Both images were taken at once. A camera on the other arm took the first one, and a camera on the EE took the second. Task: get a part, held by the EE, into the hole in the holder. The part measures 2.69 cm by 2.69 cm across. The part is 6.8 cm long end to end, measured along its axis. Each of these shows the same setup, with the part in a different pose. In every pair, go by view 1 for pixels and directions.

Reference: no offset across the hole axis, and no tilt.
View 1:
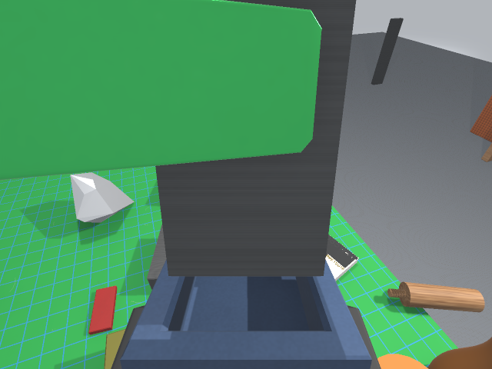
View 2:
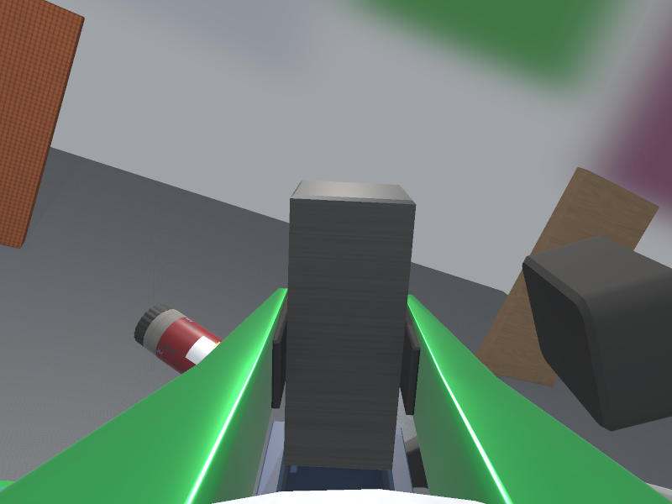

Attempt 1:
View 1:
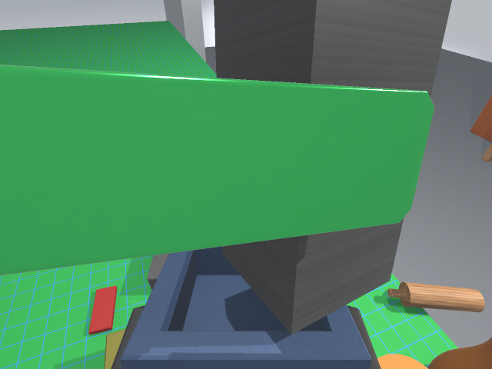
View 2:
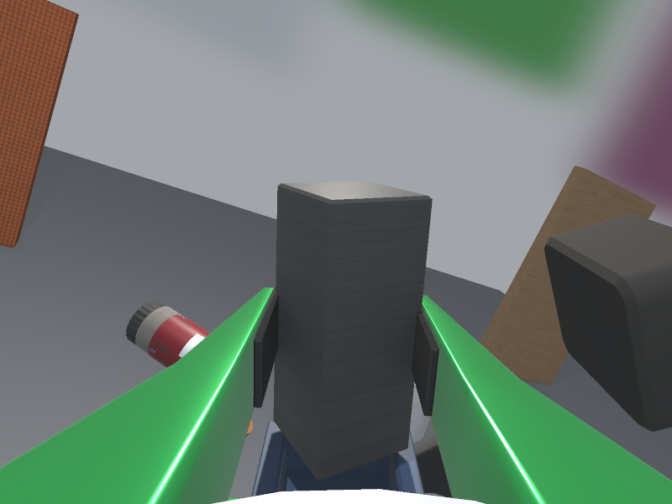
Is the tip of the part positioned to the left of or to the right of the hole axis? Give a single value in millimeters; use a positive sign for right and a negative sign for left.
+12
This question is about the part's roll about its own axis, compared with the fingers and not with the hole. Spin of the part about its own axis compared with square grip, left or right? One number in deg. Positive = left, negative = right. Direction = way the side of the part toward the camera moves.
-30
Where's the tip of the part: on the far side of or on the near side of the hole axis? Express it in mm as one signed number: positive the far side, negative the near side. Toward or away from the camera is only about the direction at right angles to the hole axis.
+2
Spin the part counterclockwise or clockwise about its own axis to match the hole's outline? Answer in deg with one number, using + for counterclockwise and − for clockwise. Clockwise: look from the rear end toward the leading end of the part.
-30
